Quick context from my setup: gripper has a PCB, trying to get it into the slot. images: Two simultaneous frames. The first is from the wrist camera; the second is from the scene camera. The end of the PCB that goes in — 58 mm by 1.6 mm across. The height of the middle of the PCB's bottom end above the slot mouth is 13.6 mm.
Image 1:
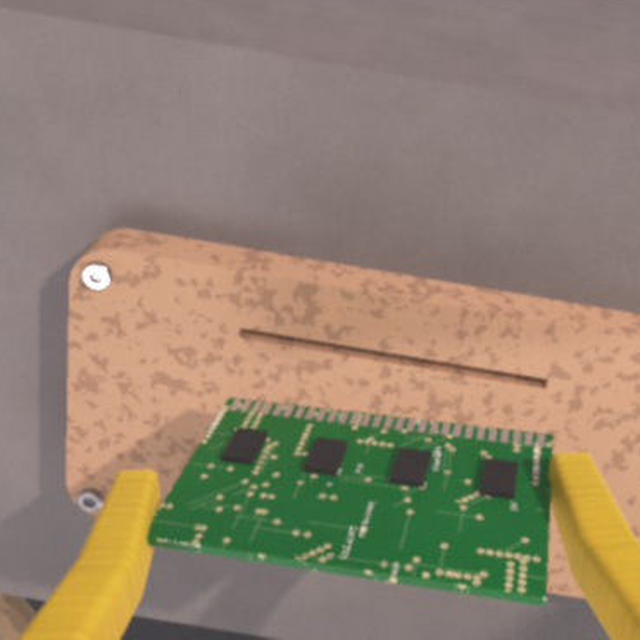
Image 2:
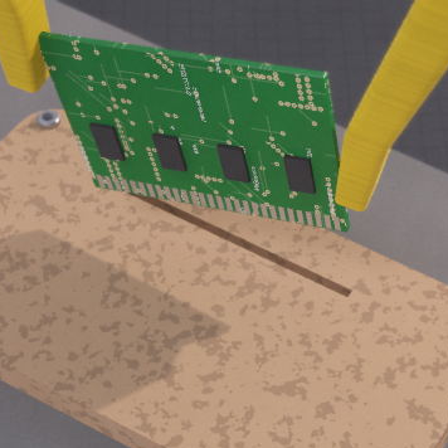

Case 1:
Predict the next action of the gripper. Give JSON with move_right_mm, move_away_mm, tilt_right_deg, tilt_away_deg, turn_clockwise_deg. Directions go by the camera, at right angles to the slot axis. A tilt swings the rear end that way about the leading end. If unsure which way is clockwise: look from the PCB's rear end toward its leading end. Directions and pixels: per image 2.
{"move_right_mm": 2.6, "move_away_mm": 2.6, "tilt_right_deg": 7, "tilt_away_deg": -6, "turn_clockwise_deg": 10}
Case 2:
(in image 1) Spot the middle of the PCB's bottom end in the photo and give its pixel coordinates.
[385, 418]
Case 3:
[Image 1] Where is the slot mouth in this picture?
[393, 358]
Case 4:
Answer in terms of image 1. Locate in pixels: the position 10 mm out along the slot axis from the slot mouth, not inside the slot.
[392, 389]
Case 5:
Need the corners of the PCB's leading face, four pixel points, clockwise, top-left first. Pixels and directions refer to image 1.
[234, 397], [548, 433], [547, 440], [234, 404]
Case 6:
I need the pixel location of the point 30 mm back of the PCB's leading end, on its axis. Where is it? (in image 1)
[345, 536]
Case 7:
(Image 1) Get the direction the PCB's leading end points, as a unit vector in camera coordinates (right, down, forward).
[0.22, -0.38, 0.90]
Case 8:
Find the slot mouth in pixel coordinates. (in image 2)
[235, 239]
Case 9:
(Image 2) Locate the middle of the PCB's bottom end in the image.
[219, 207]
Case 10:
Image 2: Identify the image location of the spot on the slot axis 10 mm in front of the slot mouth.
[232, 208]
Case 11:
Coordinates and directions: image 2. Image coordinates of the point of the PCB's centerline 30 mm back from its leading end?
[184, 85]
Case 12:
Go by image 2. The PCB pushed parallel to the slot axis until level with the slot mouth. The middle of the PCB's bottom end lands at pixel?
[224, 249]
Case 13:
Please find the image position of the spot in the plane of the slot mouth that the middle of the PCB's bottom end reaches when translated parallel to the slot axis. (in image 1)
[388, 374]
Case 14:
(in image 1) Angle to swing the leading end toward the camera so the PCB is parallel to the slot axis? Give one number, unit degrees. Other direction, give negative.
2
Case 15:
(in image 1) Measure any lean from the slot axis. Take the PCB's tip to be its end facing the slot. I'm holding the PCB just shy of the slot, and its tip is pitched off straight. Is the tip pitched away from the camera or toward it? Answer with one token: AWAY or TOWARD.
AWAY
